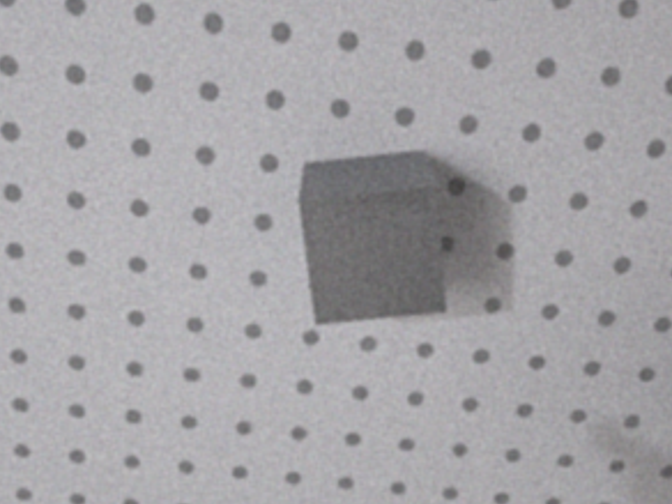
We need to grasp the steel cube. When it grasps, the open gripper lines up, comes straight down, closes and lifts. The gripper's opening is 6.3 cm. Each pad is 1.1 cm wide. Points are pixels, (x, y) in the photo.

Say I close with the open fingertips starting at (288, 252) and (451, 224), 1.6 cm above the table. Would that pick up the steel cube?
Yes.
